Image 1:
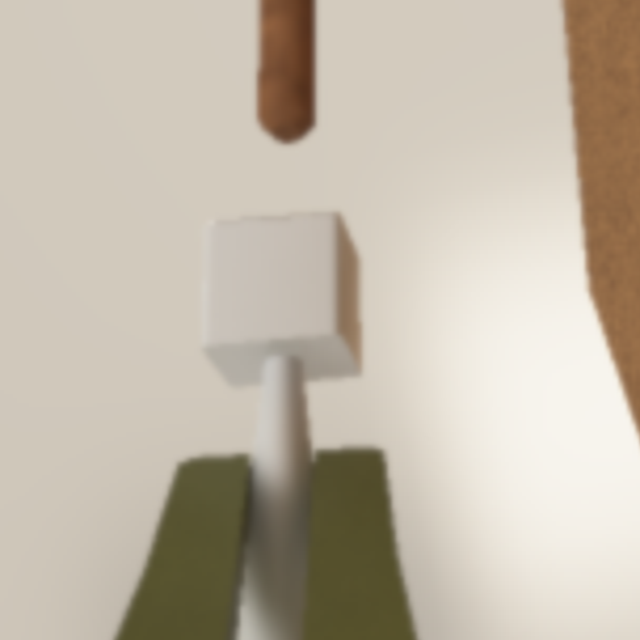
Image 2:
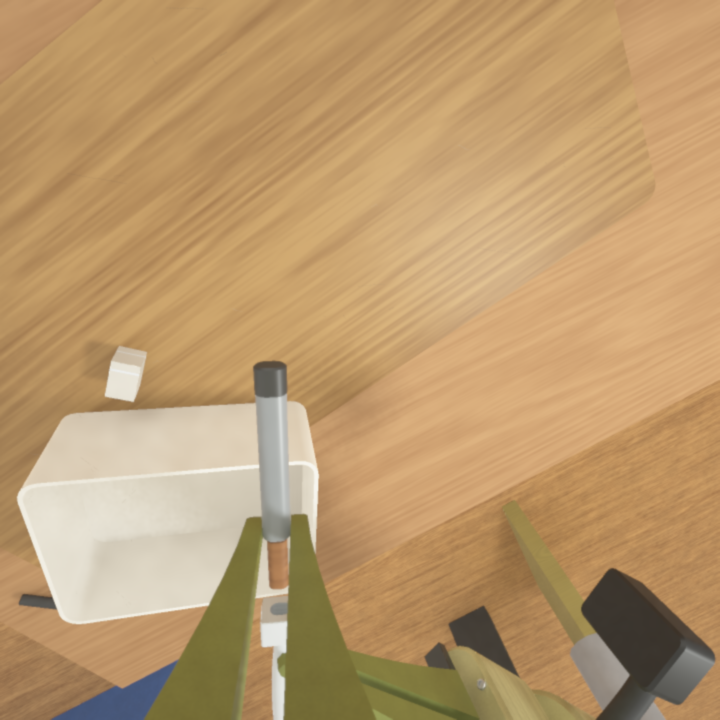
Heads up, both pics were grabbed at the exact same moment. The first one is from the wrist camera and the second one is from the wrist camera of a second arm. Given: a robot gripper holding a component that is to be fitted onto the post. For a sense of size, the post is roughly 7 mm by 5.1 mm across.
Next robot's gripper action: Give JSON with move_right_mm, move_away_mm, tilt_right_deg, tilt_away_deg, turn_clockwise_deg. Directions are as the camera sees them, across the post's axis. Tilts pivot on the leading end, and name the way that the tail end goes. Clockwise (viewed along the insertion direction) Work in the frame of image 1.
{"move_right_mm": 0.0, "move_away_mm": 0.2, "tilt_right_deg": 0, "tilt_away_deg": 0, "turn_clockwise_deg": 0}
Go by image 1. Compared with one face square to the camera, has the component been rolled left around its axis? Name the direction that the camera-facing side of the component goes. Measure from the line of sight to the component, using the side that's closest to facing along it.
Yes
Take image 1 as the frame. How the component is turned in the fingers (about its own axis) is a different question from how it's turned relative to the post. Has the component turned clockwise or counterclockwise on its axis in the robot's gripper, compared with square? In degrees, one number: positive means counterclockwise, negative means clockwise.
7
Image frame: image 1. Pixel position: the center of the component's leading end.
[285, 240]
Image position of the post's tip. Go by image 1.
[286, 134]
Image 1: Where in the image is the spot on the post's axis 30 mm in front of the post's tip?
[282, 472]
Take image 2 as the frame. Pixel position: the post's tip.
[279, 586]
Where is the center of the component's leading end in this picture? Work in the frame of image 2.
[280, 608]
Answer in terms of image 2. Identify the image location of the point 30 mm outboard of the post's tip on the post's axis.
[281, 649]
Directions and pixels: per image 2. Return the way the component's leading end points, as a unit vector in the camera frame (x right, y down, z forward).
[0.02, -0.95, -0.32]
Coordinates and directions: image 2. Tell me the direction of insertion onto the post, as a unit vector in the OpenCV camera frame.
[0.02, -0.95, -0.31]
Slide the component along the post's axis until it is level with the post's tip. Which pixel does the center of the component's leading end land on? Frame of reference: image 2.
[279, 586]
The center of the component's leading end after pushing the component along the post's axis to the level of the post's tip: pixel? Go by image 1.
[286, 133]
